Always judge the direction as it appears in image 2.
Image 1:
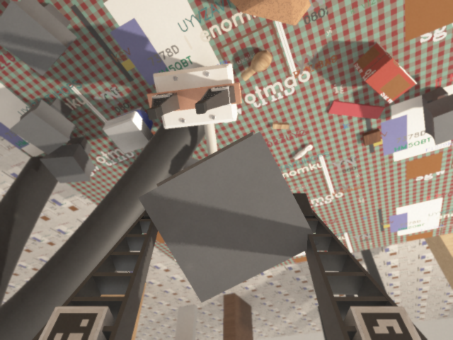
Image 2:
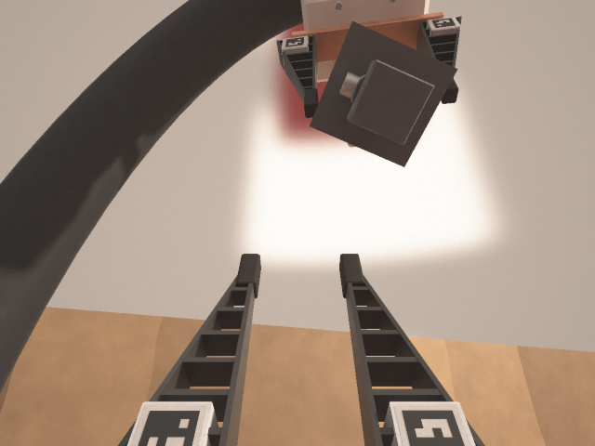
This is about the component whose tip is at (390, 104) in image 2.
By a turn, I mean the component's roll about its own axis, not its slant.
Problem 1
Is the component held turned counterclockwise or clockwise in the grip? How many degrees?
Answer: Clockwise, 28°
